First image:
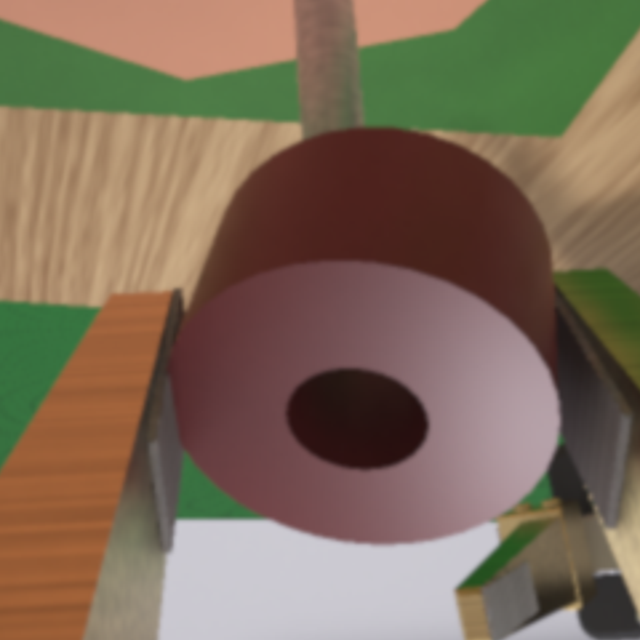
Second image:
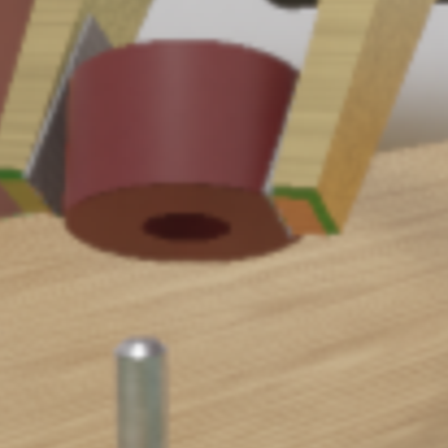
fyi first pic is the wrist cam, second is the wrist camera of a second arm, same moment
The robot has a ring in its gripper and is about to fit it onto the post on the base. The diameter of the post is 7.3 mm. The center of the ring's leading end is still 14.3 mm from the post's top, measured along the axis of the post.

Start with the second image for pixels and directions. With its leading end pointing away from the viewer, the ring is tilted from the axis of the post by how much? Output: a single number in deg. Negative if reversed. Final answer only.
-29
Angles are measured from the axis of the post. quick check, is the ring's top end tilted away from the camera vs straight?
yes
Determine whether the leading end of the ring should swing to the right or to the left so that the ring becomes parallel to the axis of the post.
Right
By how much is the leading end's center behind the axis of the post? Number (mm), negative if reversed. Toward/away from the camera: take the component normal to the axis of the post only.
5
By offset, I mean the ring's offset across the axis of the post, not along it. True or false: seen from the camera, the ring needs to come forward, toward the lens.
True
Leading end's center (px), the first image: (380, 277)
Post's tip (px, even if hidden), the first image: (337, 191)
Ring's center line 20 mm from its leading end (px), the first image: (357, 418)
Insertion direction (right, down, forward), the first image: [-0.05, -0.94, 0.34]
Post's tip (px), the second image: (141, 341)
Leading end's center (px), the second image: (186, 227)
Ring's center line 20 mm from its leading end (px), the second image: (188, 92)
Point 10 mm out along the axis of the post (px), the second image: (139, 268)
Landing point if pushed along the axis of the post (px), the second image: (187, 330)
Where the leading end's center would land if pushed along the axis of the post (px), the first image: (369, 152)
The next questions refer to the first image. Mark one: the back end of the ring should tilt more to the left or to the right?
right
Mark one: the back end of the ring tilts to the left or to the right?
left
